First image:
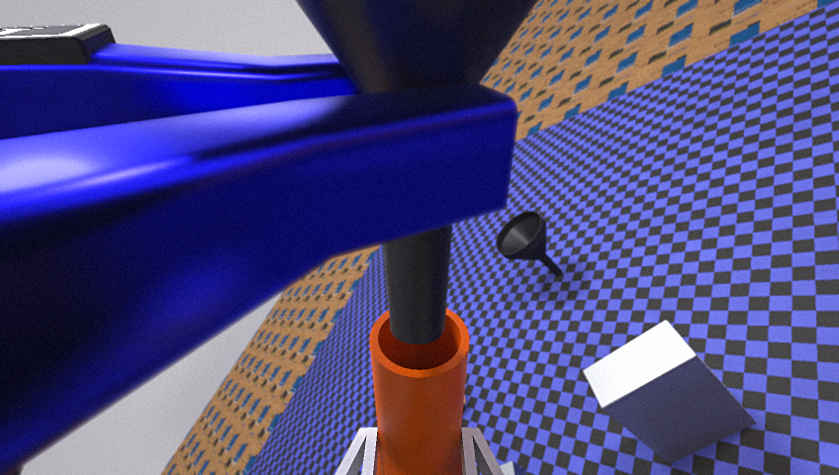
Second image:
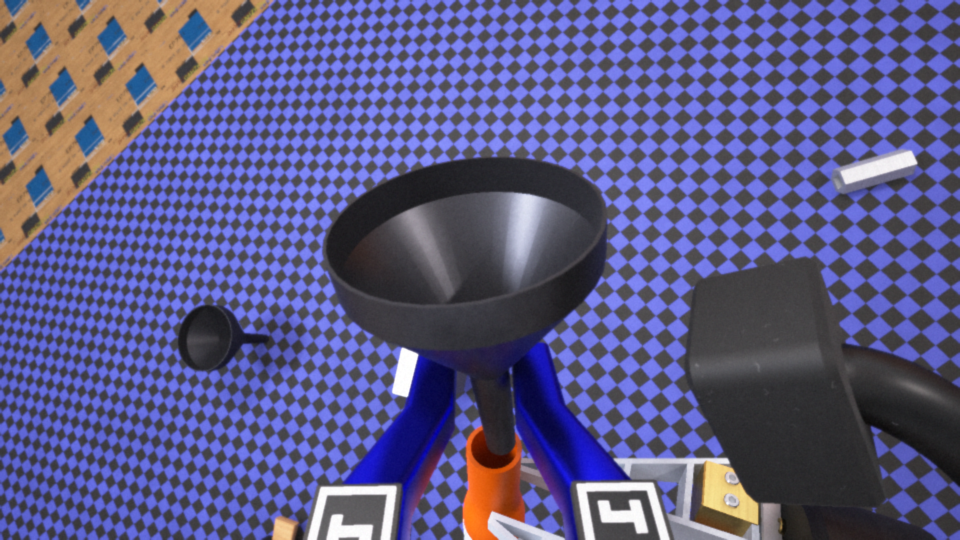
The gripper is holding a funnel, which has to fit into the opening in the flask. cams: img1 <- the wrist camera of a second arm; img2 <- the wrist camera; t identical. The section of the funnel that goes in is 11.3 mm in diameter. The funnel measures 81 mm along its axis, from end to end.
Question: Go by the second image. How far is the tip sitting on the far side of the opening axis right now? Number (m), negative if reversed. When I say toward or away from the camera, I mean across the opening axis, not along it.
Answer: -0.0012
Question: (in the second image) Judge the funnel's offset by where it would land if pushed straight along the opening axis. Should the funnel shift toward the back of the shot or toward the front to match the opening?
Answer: Toward the back
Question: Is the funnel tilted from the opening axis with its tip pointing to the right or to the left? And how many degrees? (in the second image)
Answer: Right, 6 degrees
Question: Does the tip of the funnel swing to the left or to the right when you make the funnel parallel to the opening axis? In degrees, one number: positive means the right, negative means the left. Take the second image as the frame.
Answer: -6
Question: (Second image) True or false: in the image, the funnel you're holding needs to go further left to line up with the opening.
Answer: True
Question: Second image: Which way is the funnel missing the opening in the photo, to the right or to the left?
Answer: It's missing it to the right.
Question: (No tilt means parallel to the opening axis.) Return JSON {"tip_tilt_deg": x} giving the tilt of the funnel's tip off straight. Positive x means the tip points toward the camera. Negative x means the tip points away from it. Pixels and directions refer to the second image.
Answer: {"tip_tilt_deg": 2}
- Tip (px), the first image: (417, 326)
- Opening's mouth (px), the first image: (419, 335)
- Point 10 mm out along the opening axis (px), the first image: (419, 292)
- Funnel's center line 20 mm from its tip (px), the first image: (417, 214)
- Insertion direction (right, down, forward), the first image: [0.00, 0.84, 0.54]
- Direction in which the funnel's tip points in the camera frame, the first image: [0.00, 0.90, 0.44]
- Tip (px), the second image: (501, 441)
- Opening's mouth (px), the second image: (494, 447)
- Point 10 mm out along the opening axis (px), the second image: (494, 428)
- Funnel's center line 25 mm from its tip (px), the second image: (492, 388)
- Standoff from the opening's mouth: 0.0049 m
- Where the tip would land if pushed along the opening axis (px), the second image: (501, 450)
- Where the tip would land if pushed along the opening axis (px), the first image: (417, 346)
